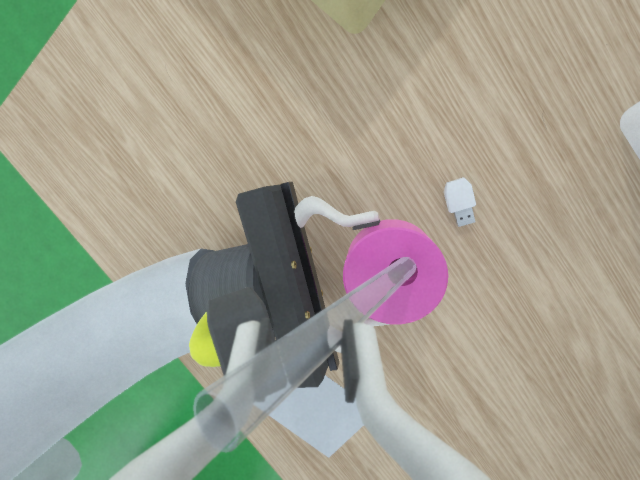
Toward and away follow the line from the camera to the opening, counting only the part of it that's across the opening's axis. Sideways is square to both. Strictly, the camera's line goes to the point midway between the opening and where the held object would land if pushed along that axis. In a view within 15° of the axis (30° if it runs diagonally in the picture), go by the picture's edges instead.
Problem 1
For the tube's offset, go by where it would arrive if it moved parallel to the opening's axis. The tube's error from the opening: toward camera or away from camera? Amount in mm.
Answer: Toward camera, 3.4 mm.
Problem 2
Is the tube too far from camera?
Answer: No
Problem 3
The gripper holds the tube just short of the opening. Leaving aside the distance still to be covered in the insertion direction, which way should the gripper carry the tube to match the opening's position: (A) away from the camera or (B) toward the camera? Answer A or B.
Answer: A
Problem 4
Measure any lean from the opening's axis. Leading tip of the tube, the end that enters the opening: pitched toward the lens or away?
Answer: Away
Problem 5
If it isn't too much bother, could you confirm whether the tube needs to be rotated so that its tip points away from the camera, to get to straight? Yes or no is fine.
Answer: No
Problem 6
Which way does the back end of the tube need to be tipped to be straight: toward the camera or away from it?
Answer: The back end needs to be tipped away from the camera.
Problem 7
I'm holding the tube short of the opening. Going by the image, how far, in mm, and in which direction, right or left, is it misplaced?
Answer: 2.9 mm, right
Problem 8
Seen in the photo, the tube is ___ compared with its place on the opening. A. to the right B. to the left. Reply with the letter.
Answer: A
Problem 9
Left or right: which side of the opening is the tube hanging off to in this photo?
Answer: right
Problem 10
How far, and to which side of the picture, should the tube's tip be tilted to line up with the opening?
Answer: 17° to the left
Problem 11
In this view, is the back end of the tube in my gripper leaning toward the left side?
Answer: Yes
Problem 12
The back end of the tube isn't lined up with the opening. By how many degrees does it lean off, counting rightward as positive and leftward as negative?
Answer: -17°
